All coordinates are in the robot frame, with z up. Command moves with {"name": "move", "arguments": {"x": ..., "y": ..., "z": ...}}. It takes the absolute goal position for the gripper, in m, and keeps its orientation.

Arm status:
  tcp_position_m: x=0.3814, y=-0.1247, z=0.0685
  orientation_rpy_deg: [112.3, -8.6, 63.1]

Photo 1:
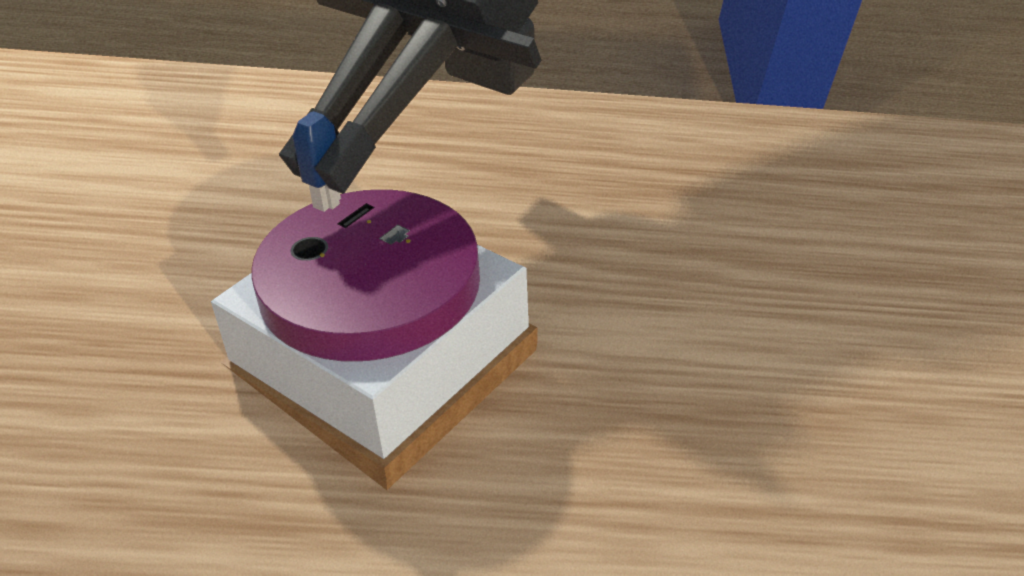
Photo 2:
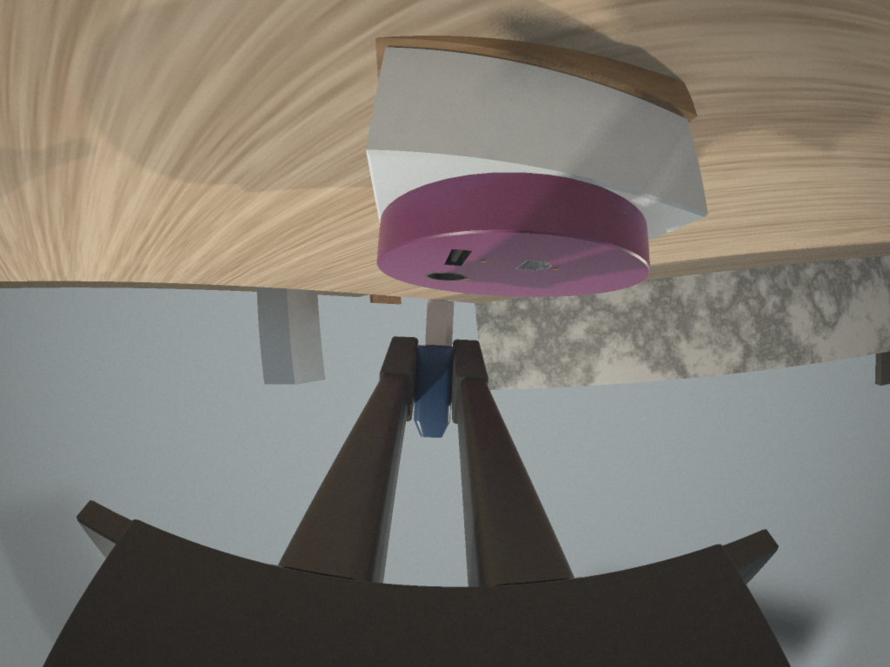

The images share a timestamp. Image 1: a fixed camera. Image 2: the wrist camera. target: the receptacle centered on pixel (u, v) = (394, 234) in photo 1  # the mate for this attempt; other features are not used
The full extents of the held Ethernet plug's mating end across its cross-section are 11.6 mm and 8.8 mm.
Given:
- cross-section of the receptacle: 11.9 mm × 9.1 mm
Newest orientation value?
[112.3, -8.6, 63.1]
